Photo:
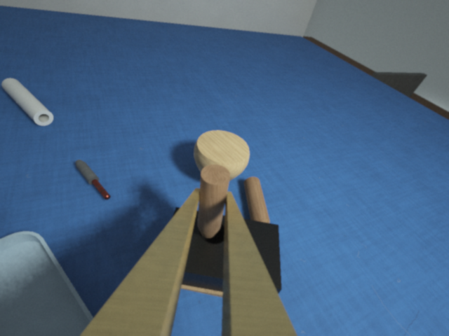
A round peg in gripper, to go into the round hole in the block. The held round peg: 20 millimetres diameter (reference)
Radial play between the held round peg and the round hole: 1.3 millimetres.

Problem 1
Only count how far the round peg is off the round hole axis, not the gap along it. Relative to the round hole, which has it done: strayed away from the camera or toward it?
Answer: toward
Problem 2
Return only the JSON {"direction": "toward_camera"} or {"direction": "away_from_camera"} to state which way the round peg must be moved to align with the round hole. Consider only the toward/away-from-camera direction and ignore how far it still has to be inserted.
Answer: {"direction": "away_from_camera"}
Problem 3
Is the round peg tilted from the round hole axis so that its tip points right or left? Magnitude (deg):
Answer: left, 1°
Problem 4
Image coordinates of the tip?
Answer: [208, 231]
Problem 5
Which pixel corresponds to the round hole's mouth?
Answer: [213, 231]
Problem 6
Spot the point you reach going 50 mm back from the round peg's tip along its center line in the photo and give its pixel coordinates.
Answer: [212, 194]
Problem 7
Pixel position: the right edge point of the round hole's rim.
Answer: [226, 232]
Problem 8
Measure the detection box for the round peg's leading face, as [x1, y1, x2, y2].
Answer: [200, 225, 215, 238]
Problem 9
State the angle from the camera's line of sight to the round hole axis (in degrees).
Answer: 33°
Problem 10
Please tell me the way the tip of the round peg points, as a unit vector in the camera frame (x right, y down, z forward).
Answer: [-0.12, 0.72, 0.69]
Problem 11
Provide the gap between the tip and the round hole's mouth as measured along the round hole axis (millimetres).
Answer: 1.2 mm
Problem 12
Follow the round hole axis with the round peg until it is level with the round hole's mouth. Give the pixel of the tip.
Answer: [208, 232]
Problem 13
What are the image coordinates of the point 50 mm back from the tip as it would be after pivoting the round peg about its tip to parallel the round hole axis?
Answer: [212, 194]
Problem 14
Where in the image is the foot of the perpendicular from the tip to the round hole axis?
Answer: [214, 230]
